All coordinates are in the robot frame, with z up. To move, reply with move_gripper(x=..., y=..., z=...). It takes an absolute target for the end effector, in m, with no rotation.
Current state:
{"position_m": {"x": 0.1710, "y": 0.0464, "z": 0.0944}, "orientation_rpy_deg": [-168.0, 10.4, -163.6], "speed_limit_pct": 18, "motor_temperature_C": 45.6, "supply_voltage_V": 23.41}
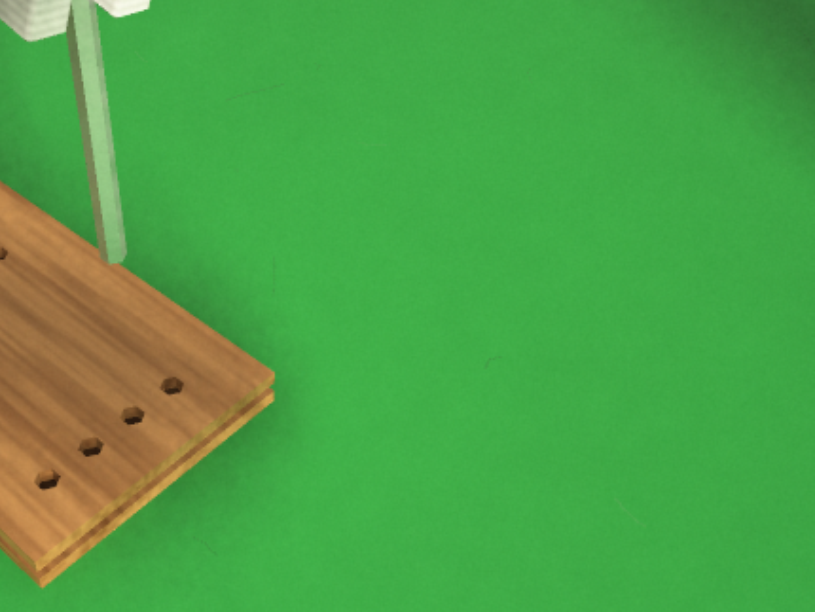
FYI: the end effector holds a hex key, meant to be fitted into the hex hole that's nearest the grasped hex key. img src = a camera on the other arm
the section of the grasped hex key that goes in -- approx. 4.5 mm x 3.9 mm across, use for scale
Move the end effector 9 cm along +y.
move_gripper(x=0.1710, y=0.1364, z=0.0944)
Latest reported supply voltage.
23.41 V
